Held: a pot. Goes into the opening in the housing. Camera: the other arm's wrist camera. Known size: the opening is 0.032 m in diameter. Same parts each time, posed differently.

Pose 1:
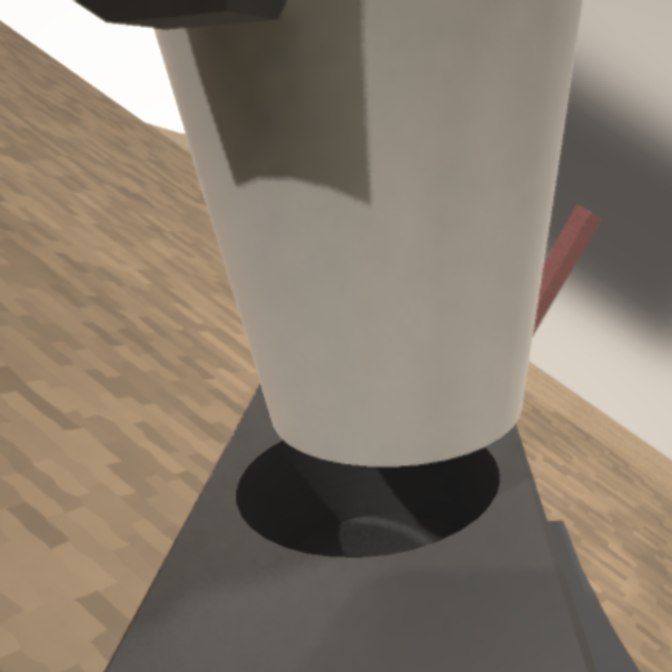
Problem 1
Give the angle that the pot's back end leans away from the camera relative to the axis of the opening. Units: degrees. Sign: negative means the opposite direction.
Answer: 0.0
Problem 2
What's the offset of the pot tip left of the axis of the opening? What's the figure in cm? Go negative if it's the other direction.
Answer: -0.40

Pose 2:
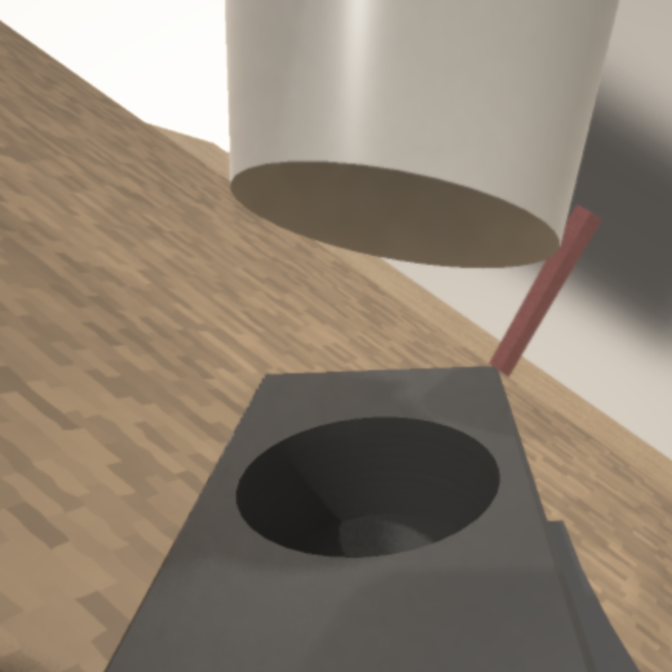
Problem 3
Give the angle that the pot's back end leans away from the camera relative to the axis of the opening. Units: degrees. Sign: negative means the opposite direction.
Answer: 21.4
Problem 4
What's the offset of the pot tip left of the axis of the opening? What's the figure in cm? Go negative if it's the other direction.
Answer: -0.53

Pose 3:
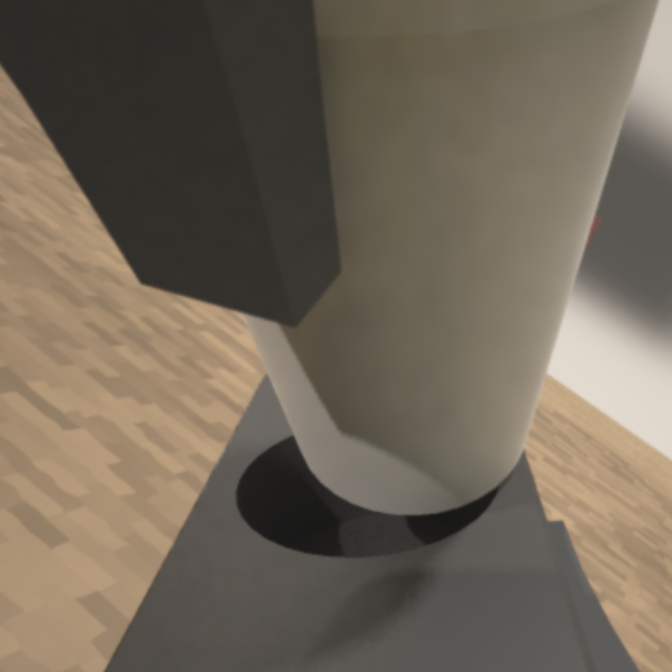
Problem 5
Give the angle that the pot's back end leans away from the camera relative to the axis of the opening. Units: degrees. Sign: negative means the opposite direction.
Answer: -20.5
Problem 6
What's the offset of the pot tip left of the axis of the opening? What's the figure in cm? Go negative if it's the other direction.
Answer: -0.58

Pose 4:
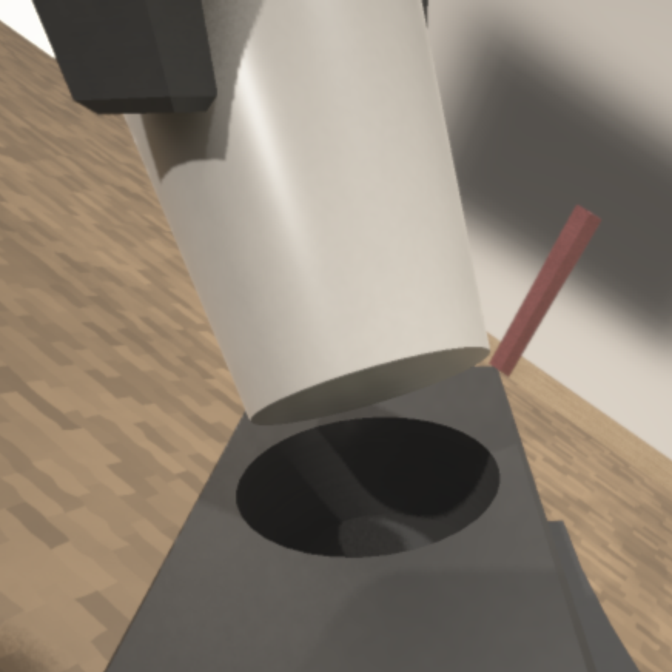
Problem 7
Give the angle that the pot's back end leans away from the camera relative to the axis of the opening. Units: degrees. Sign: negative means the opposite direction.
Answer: 30.6
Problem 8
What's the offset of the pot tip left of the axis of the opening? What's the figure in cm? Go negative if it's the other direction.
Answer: -0.14

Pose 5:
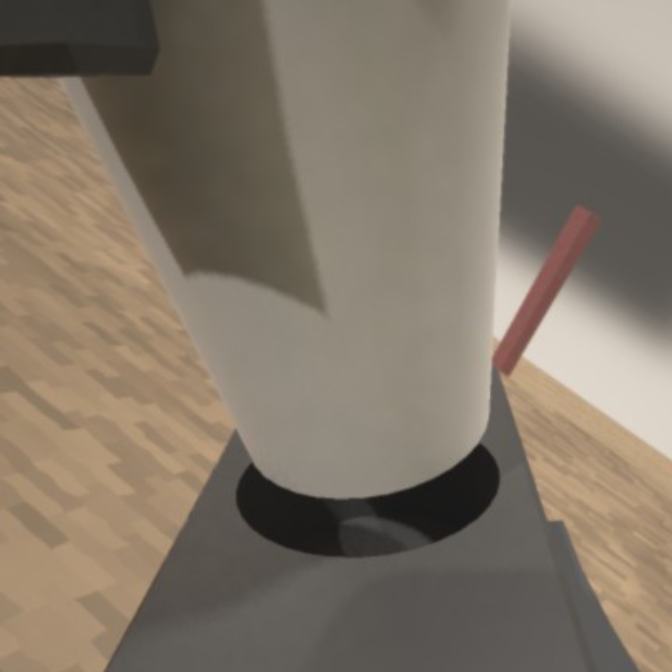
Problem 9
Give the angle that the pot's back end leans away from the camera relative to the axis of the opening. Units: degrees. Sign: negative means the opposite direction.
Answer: -7.4
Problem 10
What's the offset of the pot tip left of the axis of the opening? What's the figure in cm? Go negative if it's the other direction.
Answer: -0.06

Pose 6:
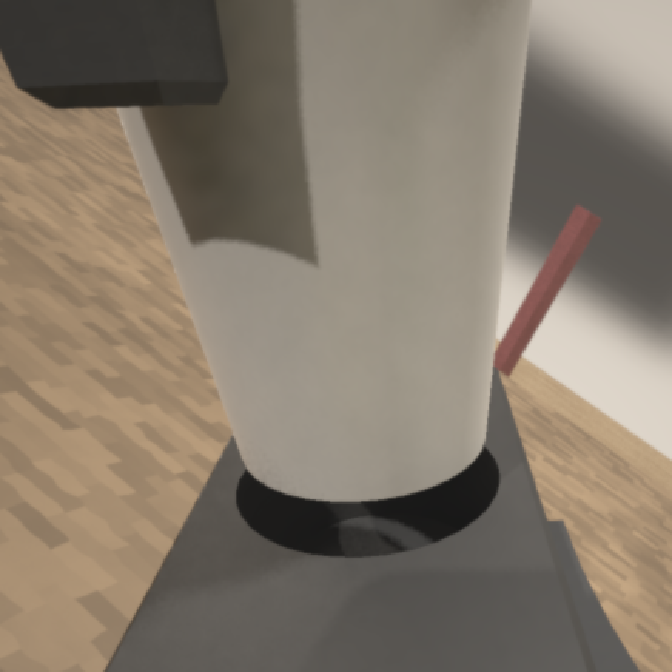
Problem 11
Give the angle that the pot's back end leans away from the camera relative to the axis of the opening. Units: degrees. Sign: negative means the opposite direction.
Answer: 0.0
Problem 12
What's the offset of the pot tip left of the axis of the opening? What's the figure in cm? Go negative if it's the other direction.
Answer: 0.00

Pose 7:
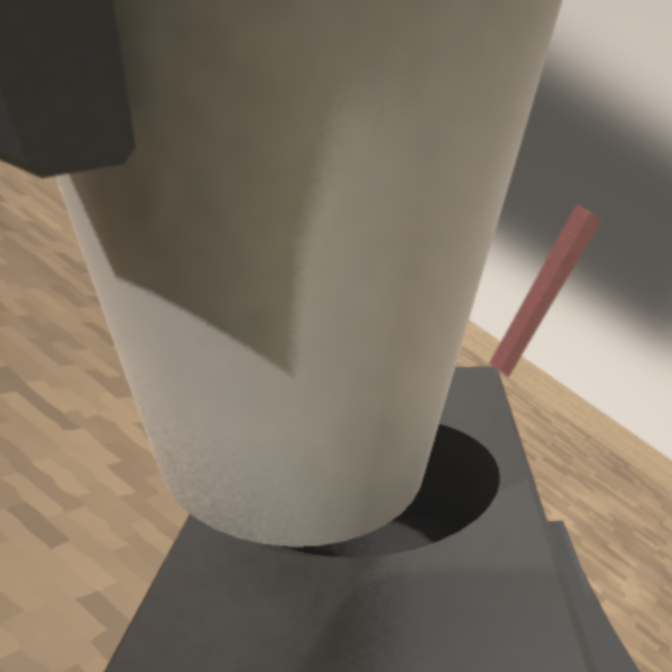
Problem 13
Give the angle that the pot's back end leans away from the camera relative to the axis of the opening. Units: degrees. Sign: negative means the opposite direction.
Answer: -11.1
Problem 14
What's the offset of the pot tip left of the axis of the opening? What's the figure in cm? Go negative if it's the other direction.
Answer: 0.77

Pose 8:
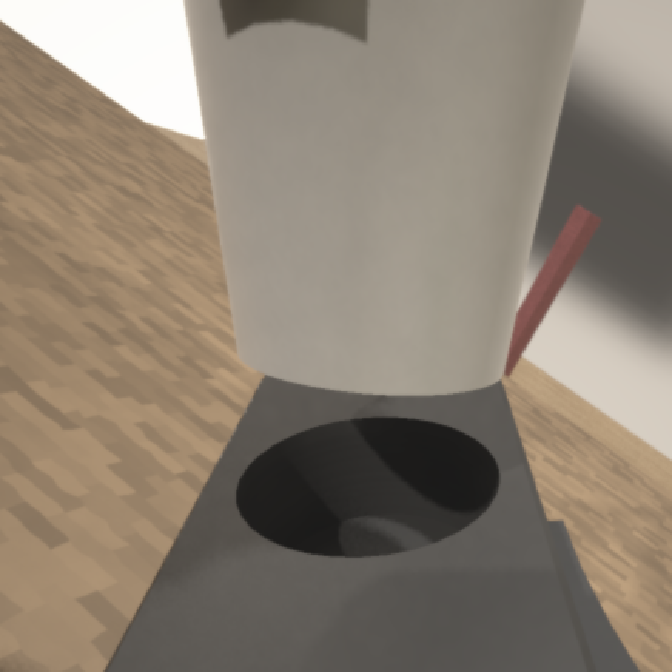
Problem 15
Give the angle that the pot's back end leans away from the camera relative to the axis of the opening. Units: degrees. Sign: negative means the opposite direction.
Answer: 6.8
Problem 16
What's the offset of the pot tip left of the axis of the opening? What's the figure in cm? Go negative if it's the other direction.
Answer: -0.19
